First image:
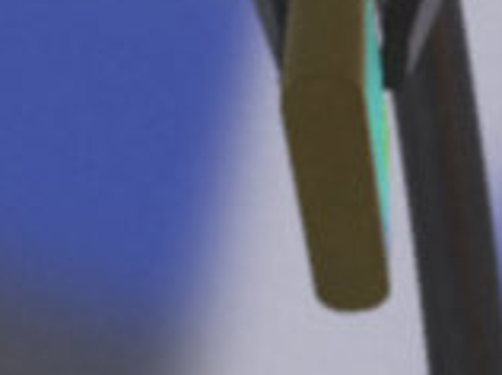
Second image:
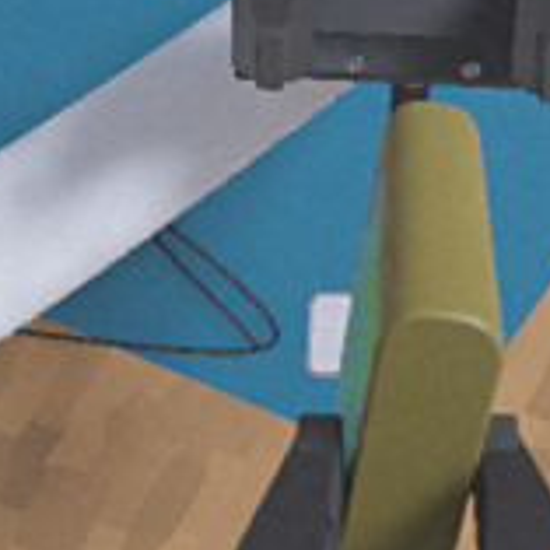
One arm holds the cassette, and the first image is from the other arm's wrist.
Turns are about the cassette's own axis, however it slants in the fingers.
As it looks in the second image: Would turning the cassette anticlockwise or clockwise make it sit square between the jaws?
Anticlockwise

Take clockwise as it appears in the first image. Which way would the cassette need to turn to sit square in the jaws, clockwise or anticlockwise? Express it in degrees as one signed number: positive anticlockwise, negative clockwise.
-9.9

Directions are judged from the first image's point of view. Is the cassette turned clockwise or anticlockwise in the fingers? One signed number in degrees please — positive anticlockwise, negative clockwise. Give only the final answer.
9.9

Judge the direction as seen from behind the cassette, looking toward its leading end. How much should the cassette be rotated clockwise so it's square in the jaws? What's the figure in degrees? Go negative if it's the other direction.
-9.9
